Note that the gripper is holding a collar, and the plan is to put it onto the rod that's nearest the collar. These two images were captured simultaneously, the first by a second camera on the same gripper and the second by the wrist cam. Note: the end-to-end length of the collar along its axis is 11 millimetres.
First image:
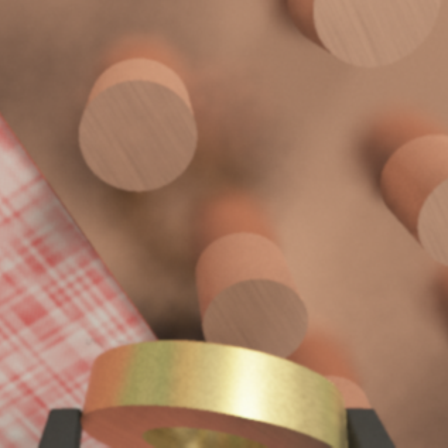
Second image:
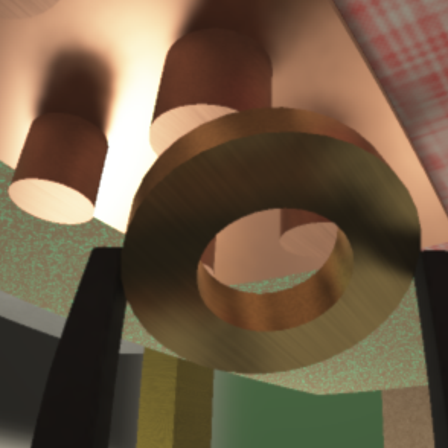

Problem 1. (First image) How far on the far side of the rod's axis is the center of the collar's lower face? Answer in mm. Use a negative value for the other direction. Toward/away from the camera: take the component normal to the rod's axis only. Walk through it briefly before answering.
The first image: leading end at [213, 389], rod at [255, 324]
The second image: leading end at [267, 239], rod at [209, 144]
Let g be the gap along the axis, d the offset away from the first image's camera, and s the offset to the right in the first image
s ≈ -12.3 mm
In the first image it looks 10.2 mm out along the axis: 0.63 g + 0.77 d + 0.05 s = 10.2
In the second image it looks 16.2 mm out along the axis: 0.82 g - 0.53 d + 0.22 s = 16.2
Solving: g = 21.0 mm, d = -3.2 mm
Answer: -3.2

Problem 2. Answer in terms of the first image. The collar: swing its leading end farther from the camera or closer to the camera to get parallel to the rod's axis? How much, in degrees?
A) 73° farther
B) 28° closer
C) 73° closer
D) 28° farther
D

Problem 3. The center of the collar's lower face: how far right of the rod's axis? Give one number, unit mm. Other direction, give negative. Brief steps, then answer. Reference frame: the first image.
Leading end at [213, 389], rod at [255, 324]
Gap along the axis ≈ 21.0 mm
Pushed straight on, it lands at [203, 323]
Its miss has a component of 50.6 px left
Scale that way ≈ 4.11 px/mm
Offset = 50.6 / 4.11 = 12.3 mm
Answer: -12.3

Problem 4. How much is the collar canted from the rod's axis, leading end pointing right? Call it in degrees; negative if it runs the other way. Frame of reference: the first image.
15
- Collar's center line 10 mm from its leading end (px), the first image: [209, 442]
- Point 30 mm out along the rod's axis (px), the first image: [284, 426]
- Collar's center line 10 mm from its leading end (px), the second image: [276, 273]
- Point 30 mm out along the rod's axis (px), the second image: [195, 282]
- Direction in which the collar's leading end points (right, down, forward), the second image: [-0.17, -0.45, 0.88]
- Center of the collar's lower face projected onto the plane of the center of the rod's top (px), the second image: [269, 146]
